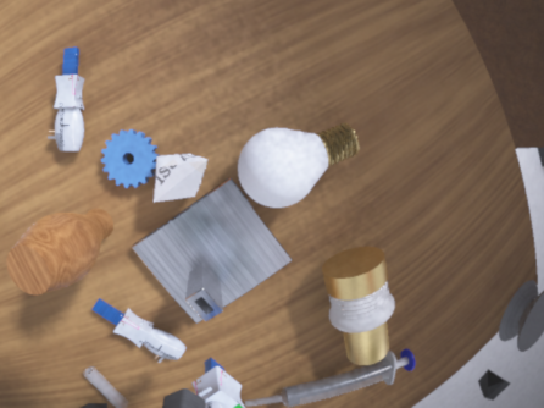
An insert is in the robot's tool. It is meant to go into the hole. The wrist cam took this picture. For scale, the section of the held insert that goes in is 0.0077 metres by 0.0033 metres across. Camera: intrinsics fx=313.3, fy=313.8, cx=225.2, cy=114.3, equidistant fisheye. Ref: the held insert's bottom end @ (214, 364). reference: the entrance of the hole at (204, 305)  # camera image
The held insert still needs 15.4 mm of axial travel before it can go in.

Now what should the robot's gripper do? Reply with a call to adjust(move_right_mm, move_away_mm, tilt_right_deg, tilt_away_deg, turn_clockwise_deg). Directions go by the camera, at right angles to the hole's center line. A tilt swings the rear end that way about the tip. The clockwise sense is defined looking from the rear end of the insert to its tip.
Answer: adjust(-3.6, -19.8, -2, 10, 5)
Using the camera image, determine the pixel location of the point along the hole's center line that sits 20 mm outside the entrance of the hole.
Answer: (203, 331)
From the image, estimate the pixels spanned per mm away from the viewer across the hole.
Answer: 2.1
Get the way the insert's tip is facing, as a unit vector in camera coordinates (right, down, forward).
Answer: [-0.08, 0.28, 0.96]
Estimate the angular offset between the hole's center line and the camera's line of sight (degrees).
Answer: 29
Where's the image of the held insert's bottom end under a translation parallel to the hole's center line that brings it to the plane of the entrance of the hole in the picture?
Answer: (213, 343)
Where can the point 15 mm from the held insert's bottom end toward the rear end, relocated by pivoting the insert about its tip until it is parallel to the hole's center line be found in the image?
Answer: (215, 389)
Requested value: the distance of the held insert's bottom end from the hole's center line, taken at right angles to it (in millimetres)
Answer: 20.1
